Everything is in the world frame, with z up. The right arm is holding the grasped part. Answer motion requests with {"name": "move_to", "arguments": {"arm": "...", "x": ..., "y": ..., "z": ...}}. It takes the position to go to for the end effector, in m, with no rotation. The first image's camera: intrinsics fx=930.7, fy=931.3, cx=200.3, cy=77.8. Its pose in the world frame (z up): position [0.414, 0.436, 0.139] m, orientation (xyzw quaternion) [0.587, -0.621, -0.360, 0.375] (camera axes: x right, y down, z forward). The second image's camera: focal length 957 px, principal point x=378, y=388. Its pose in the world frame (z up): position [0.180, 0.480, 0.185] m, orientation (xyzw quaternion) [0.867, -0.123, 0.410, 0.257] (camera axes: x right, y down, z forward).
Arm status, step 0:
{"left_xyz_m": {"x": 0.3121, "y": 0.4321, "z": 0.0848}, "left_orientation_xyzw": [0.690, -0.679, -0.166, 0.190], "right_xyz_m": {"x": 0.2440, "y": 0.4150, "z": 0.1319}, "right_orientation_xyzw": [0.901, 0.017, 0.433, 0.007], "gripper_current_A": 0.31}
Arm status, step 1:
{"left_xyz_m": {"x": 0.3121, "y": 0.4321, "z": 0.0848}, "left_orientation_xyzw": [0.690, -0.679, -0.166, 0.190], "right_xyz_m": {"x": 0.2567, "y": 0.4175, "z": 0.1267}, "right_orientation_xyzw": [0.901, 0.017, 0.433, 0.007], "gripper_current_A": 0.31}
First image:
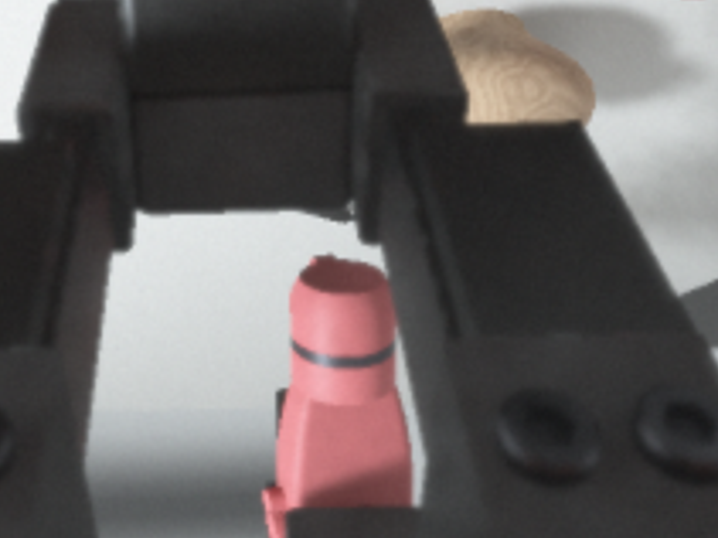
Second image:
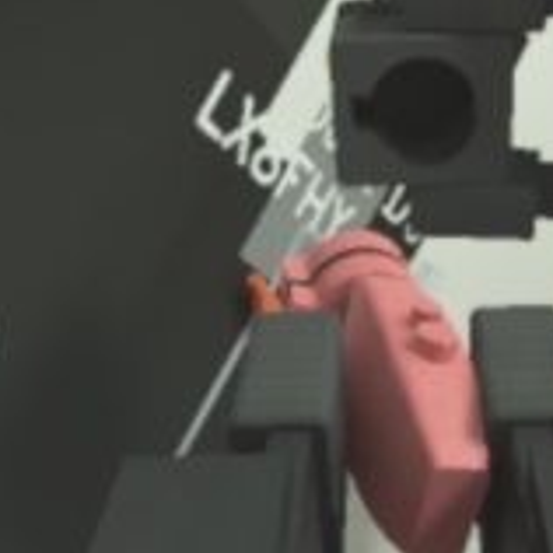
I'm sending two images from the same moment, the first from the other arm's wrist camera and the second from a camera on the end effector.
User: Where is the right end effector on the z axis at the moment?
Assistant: 0.1267
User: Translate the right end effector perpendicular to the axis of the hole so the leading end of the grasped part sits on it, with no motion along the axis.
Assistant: {"name": "move_to", "arguments": {"arm": "right", "x": 0.2637, "y": 0.4323, "z": 0.1354}}
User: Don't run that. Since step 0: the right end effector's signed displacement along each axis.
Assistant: {"x": 0.0127, "y": 0.0025, "z": -0.0052}
